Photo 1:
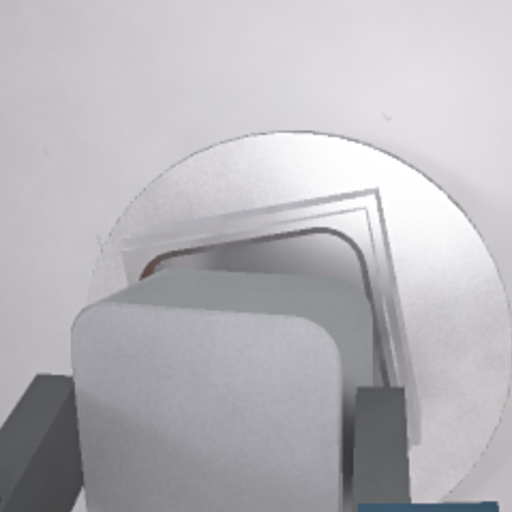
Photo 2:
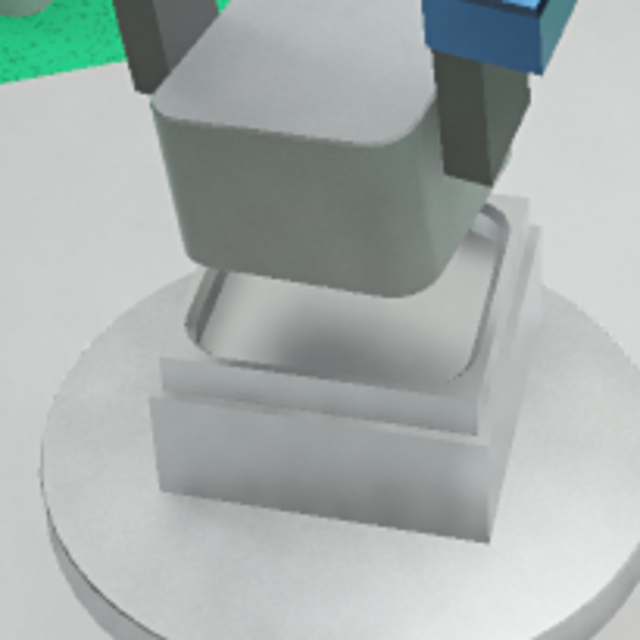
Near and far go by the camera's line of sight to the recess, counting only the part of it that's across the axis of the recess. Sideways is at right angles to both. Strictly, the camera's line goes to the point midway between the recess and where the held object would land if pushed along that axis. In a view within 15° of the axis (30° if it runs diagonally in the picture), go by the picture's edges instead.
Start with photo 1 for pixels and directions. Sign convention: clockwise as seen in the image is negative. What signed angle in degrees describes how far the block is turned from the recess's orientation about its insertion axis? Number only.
-11
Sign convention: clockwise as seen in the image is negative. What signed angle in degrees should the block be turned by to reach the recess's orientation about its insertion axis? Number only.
11
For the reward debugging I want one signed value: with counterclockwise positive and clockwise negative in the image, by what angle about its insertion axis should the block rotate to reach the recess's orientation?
11°
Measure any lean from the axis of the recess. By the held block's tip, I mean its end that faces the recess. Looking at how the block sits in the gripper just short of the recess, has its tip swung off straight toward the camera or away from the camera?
Its tip has swung 4° toward the camera.
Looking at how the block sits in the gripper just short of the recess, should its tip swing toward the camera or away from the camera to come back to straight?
Its tip should swing 4° away from the camera.
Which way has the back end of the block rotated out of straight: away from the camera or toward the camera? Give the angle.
Away from the camera, 4°
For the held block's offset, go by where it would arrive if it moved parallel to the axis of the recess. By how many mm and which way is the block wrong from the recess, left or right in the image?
2.0 mm right
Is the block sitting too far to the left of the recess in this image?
No
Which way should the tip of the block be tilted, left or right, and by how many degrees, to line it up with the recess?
Left, 5 degrees
